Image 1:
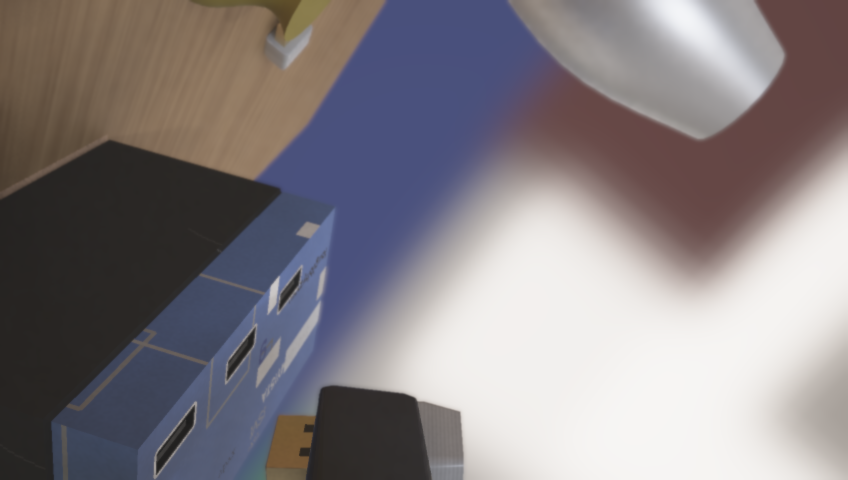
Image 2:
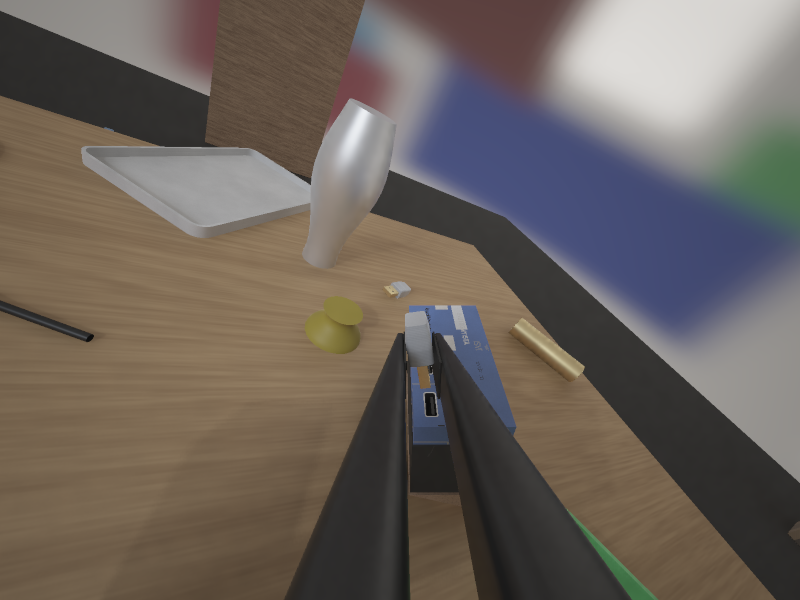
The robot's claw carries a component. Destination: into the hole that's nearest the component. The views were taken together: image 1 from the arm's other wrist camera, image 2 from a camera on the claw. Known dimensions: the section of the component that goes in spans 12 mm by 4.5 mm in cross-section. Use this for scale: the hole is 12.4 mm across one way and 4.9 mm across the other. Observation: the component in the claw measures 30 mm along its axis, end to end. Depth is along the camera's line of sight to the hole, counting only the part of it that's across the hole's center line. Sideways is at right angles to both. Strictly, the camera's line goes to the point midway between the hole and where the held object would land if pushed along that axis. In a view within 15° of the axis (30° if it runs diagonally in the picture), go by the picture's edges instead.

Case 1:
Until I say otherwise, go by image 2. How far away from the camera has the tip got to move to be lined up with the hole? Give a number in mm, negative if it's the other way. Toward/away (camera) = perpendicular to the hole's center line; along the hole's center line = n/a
-0.4

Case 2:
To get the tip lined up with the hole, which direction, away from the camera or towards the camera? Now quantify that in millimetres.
Towards, 0.4 mm

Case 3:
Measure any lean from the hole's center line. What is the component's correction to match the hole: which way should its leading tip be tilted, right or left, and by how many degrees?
Left, 11 degrees

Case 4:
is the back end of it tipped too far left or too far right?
left

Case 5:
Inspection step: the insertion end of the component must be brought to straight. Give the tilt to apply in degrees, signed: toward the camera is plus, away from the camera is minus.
-12°

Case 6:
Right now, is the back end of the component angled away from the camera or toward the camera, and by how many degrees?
Away from the camera, 12 degrees

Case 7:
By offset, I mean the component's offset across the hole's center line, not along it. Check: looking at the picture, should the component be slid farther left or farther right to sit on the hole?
Farther right

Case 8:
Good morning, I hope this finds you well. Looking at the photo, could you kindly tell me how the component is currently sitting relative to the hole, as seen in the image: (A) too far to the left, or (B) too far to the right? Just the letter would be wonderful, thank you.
A
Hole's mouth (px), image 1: (175, 438)
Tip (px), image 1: (272, 449)
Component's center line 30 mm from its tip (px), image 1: (460, 454)
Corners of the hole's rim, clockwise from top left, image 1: (195, 403), (193, 425), (155, 476), (156, 453)
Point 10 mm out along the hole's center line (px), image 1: (233, 457)
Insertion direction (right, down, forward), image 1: [-0.96, -0.27, 0.11]
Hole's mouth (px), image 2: (430, 404)
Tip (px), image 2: (424, 379)
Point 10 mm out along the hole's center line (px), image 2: (431, 390)
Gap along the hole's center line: 16.0 mm
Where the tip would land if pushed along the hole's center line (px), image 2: (423, 402)
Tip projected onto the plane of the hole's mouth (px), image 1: (179, 420)
